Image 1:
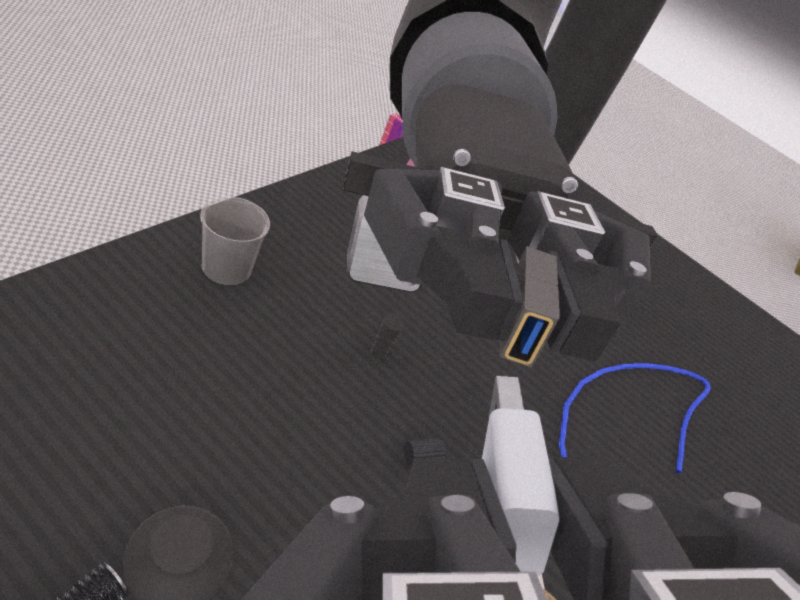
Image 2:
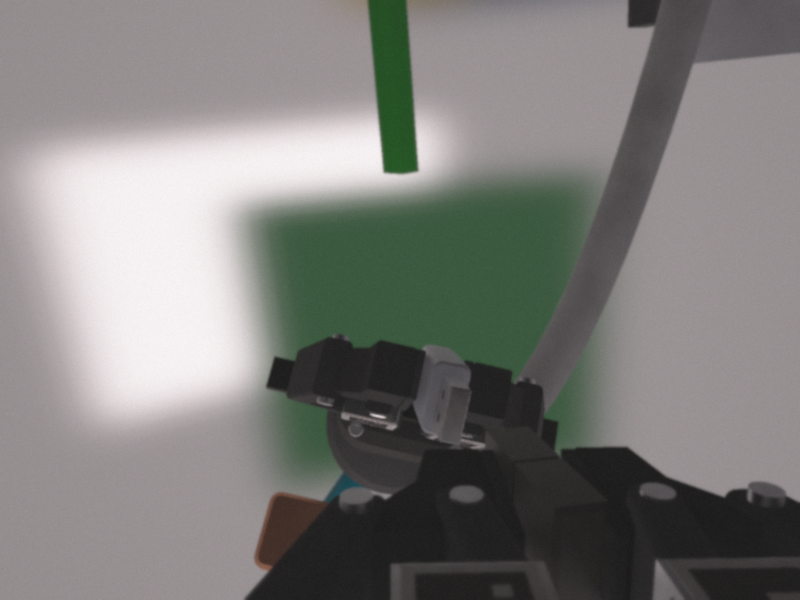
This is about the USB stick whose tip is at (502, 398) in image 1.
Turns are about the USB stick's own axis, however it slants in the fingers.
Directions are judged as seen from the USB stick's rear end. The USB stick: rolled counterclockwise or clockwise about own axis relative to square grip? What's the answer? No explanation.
Clockwise
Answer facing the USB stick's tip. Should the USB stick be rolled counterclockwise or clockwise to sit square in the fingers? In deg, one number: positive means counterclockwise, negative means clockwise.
-2
